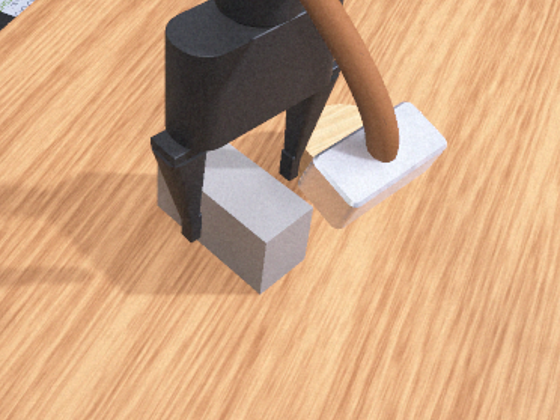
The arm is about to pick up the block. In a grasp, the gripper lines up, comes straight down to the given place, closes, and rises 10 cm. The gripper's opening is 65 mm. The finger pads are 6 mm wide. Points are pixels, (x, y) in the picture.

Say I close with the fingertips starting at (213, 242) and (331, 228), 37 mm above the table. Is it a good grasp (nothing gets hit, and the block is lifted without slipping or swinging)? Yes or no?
No
